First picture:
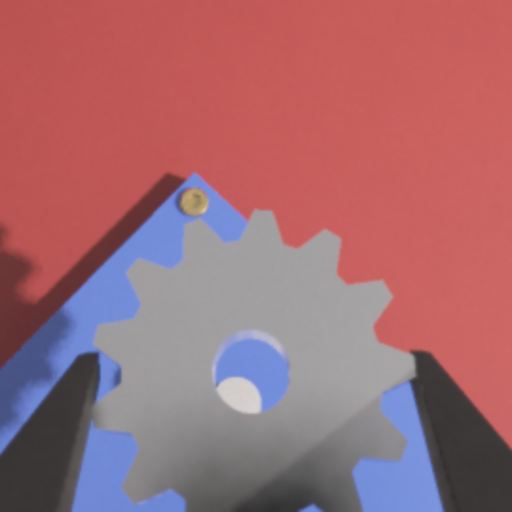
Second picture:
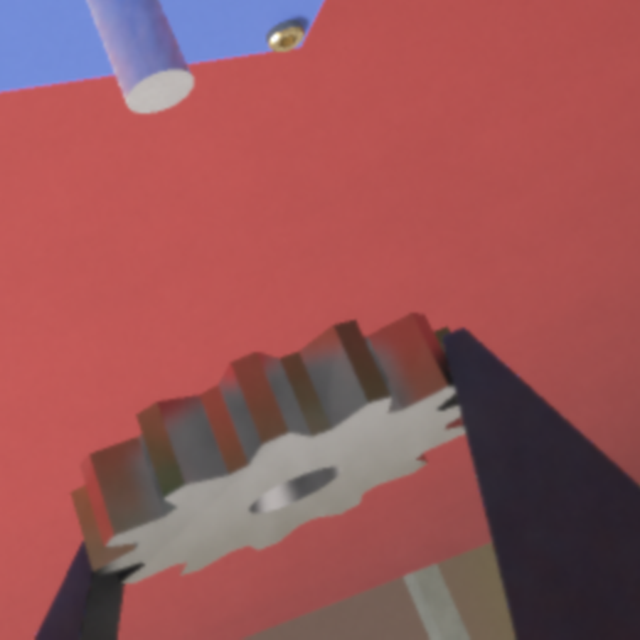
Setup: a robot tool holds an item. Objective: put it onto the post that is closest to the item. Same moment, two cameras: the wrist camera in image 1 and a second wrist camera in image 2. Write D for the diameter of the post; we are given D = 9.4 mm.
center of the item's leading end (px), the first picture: (251, 377)
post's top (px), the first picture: (236, 403)
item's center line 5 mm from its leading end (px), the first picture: (251, 373)
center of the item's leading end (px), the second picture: (266, 417)
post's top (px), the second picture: (160, 91)
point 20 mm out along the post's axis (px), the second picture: (214, 221)
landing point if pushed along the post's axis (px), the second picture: (141, 103)
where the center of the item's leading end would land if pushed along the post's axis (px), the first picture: (252, 403)

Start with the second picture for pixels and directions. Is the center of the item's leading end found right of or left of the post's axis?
left

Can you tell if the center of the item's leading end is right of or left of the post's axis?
left
